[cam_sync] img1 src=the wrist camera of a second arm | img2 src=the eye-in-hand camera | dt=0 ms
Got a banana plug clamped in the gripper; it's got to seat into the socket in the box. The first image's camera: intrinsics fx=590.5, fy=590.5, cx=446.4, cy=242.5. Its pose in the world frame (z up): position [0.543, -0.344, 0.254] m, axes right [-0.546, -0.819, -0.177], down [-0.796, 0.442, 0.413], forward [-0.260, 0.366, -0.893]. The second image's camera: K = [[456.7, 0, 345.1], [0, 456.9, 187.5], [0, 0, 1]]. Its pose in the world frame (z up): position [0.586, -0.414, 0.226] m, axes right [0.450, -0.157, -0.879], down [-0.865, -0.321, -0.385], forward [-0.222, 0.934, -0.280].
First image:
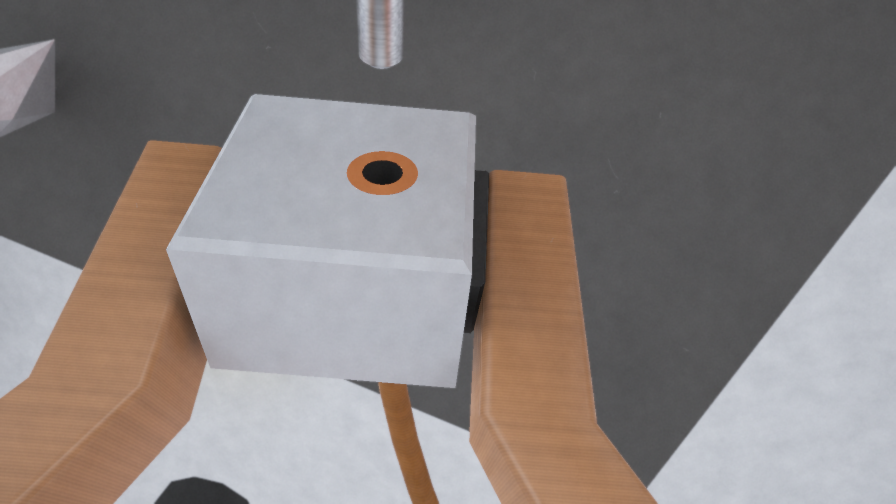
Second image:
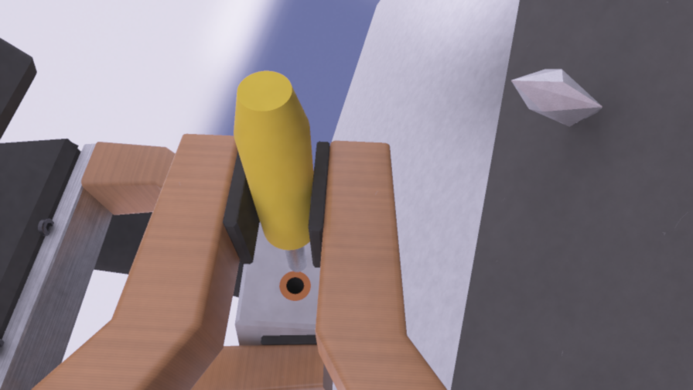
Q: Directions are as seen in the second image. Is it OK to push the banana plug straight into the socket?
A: No. Tilt the banana plug's rear end 7.3 deg right, pivoting on its leading end. Then push it straight in.
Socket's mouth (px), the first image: [382, 172]
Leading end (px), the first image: [381, 59]
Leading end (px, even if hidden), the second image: [297, 264]
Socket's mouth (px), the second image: [295, 285]
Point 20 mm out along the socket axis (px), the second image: [300, 249]
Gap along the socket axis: 12.7 mm
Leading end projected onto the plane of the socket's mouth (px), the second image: [295, 285]
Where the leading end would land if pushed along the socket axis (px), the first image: [382, 172]
